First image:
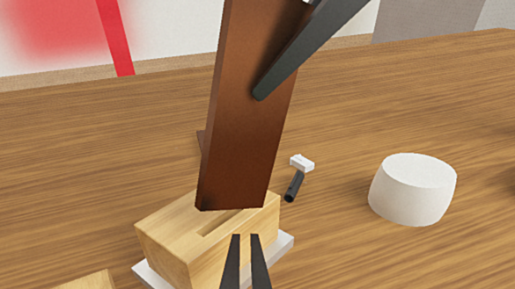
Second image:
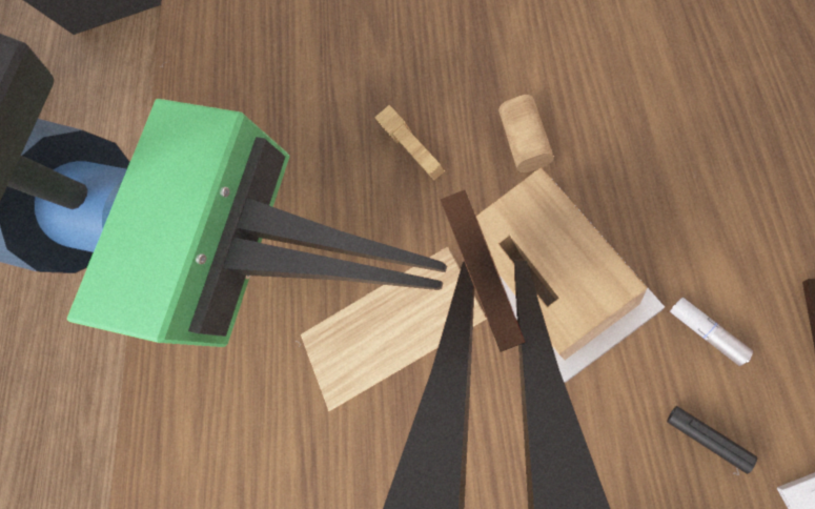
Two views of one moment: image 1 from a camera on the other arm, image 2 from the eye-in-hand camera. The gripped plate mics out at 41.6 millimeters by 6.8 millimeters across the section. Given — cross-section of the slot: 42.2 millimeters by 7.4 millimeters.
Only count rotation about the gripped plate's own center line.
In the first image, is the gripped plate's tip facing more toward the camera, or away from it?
Away
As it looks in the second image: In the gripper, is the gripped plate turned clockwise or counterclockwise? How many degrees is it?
Counterclockwise, 21 degrees
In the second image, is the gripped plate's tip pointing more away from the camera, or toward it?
Away
